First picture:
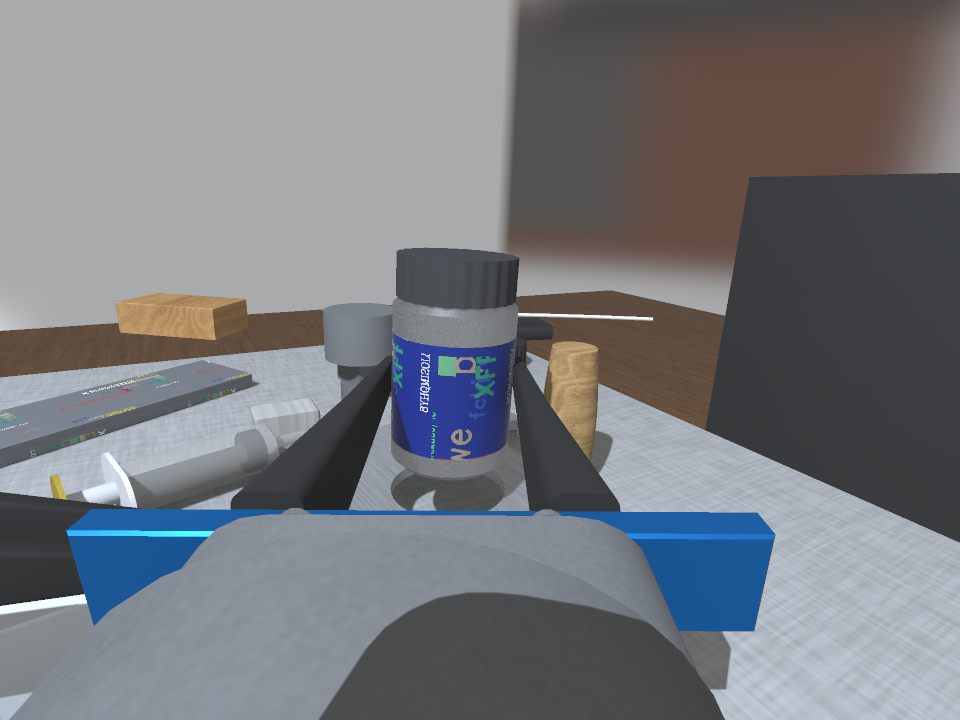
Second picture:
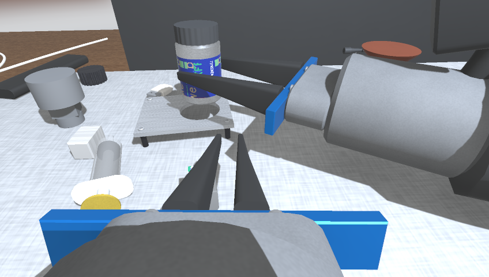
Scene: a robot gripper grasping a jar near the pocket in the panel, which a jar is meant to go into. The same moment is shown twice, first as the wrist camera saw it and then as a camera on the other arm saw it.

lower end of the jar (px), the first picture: (448, 454)
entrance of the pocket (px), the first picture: (448, 486)
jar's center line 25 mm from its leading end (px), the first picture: (452, 378)
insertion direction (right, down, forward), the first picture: [-0.04, 0.96, 0.29]
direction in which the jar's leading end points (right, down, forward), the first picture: [-0.06, 0.96, 0.29]
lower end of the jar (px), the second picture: (202, 97)
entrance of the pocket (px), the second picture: (199, 109)
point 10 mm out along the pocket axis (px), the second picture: (198, 99)
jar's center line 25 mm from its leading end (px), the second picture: (200, 69)
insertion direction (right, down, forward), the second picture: [0.01, 0.82, 0.57]
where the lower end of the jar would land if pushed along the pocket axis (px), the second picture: (204, 110)
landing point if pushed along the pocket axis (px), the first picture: (448, 493)

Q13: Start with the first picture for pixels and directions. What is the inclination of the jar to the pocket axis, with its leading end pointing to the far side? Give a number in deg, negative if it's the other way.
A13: 0

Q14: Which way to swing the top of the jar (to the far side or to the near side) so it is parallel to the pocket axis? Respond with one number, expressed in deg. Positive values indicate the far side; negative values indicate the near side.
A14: 0

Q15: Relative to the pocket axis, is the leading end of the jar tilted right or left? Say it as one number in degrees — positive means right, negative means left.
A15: -1

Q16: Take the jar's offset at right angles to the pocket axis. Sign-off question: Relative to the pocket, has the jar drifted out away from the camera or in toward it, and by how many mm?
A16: In toward the camera, 4.6 mm

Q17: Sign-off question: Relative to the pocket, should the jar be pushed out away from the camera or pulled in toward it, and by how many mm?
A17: Out away from the camera, 4.6 mm

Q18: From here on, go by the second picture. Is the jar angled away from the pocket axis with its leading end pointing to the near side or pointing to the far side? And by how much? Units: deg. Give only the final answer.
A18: 1 degree to the near side
